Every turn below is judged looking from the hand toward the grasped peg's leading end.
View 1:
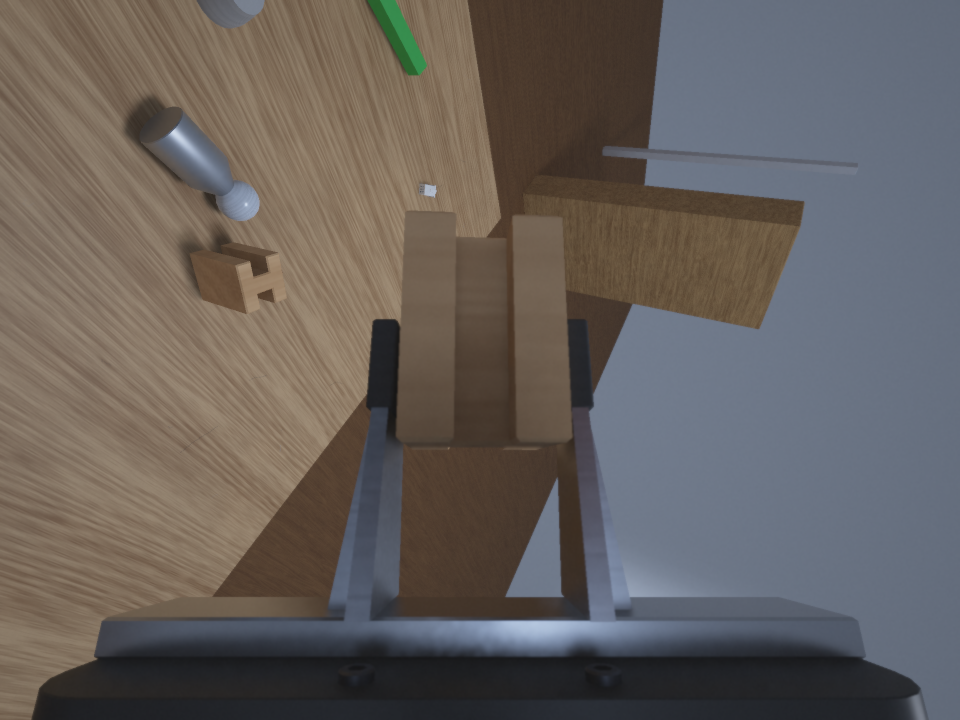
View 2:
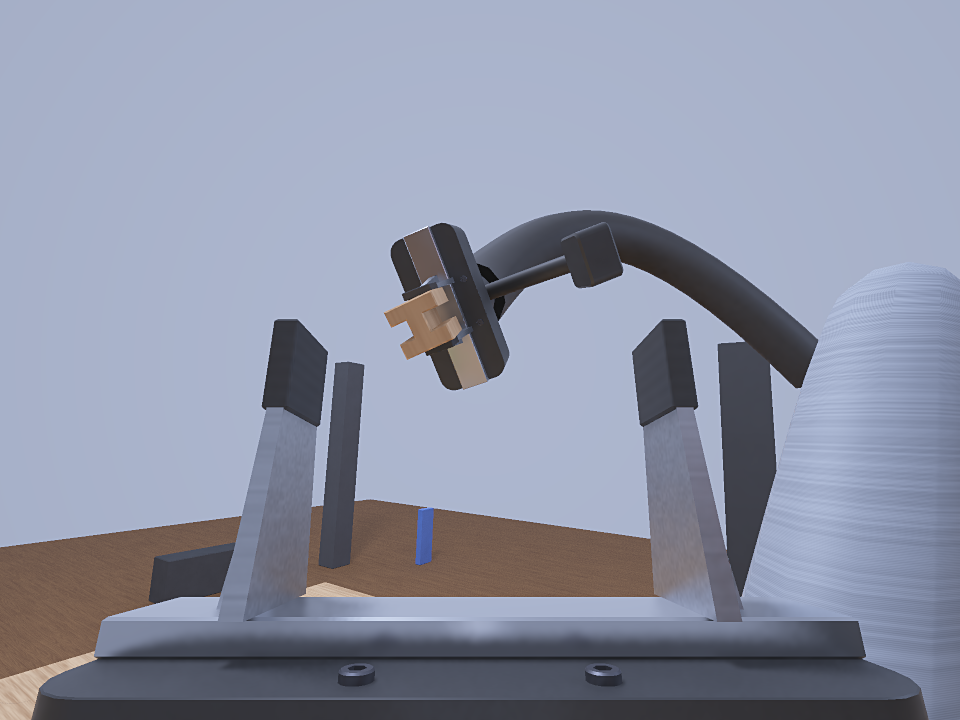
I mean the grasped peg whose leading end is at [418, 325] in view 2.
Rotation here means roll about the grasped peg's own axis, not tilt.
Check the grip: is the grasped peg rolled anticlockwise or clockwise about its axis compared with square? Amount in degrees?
4° clockwise
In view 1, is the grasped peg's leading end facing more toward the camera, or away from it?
away
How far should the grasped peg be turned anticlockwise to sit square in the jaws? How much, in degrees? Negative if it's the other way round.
4
